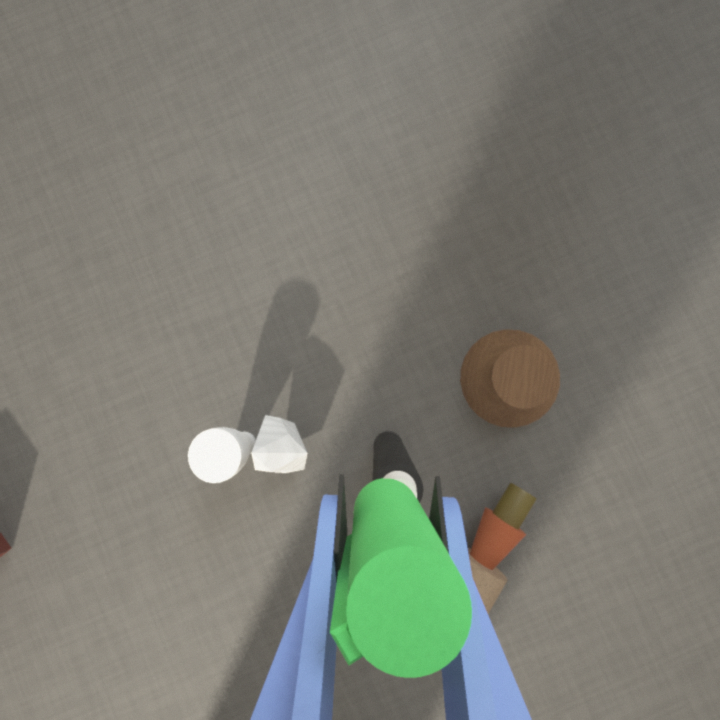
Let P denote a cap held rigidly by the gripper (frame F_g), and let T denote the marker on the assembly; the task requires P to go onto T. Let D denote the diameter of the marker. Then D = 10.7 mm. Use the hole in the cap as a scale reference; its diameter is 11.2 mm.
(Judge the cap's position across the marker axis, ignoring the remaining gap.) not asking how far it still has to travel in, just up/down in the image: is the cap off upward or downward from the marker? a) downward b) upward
b
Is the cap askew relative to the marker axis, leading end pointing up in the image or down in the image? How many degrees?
2° down
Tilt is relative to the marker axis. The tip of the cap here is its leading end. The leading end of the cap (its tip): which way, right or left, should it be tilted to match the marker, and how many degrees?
Right, 2°
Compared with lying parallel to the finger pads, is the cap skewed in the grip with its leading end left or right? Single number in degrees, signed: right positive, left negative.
-2
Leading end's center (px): [386, 511]
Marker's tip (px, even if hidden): [400, 501]
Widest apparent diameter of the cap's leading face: 67 px
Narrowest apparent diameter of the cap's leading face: 65 px
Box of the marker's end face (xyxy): [394, 495, 406, 507]
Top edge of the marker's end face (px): [400, 495]
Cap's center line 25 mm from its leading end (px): [394, 544]
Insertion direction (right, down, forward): [0.03, 0.06, 1.00]
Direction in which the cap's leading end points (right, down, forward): [0.00, 0.09, 1.00]
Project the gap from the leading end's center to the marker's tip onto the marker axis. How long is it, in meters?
Hard to tell when looking along the axis: probably 0.0110 to 0.0240 m. A side view would help.
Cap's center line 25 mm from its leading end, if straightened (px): [389, 549]
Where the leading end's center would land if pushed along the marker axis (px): [385, 495]
